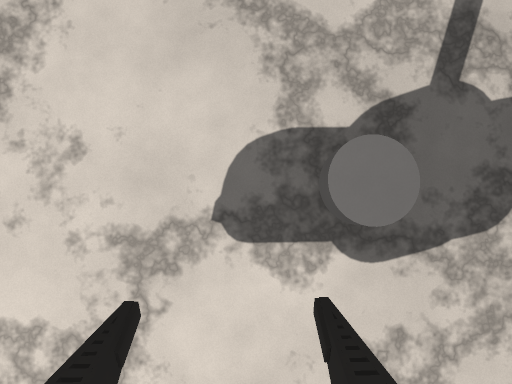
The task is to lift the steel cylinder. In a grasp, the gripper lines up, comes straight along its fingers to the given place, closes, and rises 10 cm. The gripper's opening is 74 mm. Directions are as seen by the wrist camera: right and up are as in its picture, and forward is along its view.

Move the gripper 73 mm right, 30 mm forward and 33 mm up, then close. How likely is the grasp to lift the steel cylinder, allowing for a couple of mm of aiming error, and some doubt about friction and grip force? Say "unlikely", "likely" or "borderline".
unlikely

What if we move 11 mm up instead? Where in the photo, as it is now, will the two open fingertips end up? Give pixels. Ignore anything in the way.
[140, 281] and [313, 278]

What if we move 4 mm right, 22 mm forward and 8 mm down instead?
[163, 309] and [315, 306]
